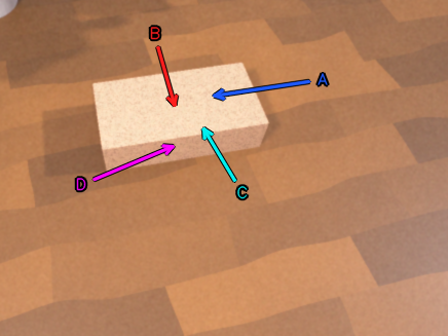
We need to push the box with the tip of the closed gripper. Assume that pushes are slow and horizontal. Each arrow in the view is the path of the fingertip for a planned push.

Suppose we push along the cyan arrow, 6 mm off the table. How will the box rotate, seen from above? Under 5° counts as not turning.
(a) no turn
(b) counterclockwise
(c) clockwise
b
